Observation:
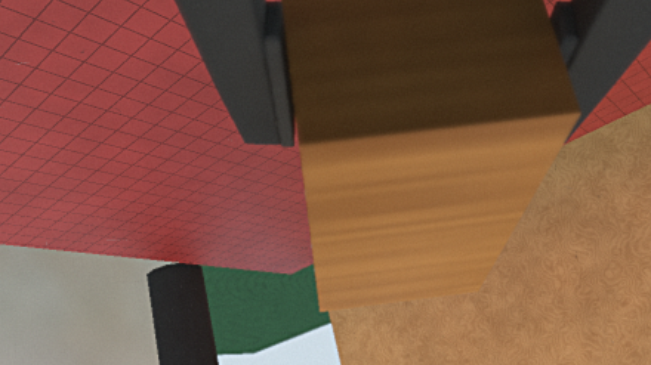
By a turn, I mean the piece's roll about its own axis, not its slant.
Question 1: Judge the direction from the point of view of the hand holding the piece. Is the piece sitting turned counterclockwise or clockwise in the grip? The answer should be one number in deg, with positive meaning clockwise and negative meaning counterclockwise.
-7.8

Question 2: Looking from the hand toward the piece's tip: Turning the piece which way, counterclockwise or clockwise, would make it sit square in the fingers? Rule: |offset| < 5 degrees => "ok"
clockwise
